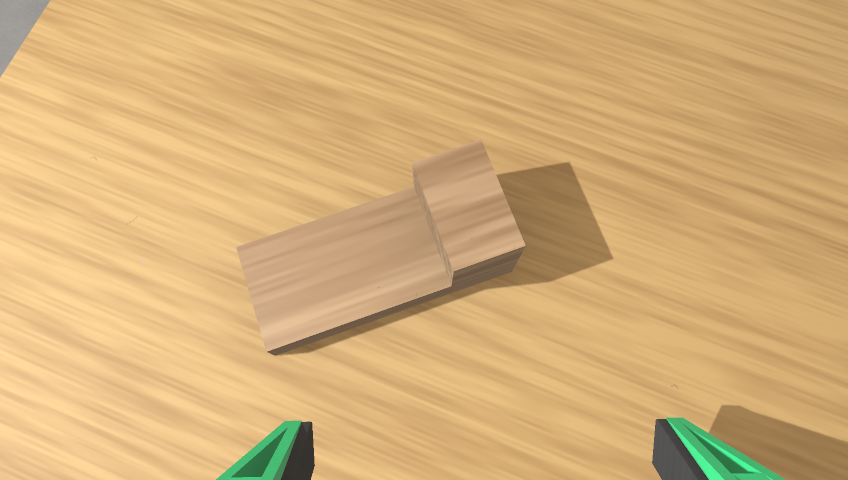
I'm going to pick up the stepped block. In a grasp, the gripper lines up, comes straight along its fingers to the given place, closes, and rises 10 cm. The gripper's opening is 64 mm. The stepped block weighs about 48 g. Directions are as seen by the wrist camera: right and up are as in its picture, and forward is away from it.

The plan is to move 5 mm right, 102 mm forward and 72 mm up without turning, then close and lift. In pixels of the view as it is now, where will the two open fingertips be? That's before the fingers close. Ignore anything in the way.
(377, 142) and (562, 140)

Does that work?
No

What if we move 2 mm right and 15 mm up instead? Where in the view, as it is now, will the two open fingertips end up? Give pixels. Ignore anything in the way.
(323, 364) and (662, 361)

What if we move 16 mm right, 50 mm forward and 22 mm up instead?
(404, 303) and (644, 300)
